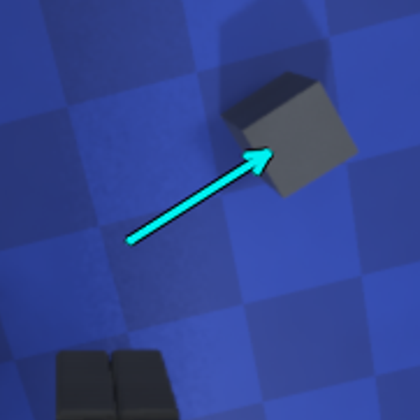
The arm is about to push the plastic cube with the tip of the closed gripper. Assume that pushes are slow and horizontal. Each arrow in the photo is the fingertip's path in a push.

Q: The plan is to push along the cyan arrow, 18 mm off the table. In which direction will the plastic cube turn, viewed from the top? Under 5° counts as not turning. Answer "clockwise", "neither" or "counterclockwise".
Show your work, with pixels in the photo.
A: The push goes from (129, 240) to (267, 153).
In the photo, it goes mostly right.
The center of mass is at (285, 132). Projected to the push's height, it's at (294, 137).
The push's line passes through the center of mass.
Pushing right, through the center of mass, slides it with almost no turn.
Answer: neither
